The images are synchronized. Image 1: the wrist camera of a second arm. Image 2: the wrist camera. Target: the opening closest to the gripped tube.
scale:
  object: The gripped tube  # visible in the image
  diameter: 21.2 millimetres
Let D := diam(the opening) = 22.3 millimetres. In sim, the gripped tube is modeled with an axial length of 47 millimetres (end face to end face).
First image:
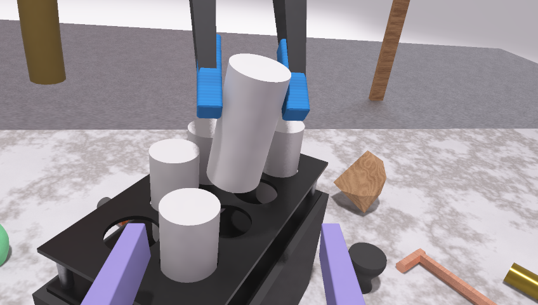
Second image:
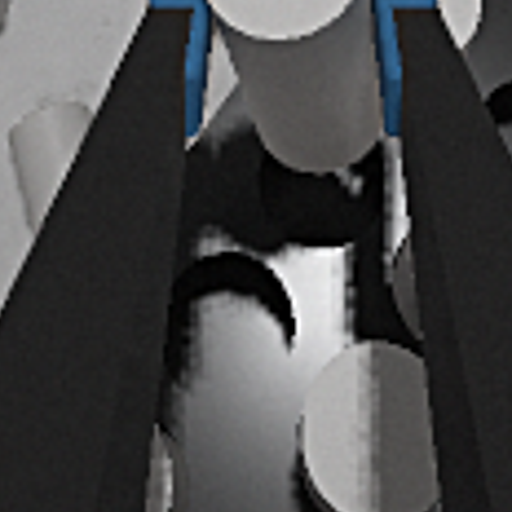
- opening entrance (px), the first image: (226, 220)
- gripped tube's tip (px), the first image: (232, 177)
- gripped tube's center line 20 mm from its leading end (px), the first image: (243, 135)
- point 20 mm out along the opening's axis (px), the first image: (229, 182)
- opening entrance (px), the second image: (322, 179)
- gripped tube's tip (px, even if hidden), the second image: (320, 107)
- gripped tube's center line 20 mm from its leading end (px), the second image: (306, 52)
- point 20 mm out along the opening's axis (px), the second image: (324, 148)
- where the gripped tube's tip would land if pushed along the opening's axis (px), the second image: (318, 151)
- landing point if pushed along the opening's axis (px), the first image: (229, 227)

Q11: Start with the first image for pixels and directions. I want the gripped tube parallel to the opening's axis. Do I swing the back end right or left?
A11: left

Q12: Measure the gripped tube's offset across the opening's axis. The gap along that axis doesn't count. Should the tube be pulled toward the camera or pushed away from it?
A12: pushed

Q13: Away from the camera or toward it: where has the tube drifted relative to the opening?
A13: Toward it

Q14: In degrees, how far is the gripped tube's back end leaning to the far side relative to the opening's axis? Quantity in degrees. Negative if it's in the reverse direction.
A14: -5

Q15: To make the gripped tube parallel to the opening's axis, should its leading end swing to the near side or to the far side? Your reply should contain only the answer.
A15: near side

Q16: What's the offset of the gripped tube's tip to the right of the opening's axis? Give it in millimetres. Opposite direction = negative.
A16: 1.2

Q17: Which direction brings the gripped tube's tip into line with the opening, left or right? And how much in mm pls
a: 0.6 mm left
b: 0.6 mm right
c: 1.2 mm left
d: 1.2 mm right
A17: c

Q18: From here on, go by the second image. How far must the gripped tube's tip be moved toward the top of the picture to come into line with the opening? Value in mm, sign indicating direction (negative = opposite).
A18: -4.7

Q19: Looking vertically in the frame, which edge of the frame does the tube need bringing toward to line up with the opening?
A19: The bottom edge
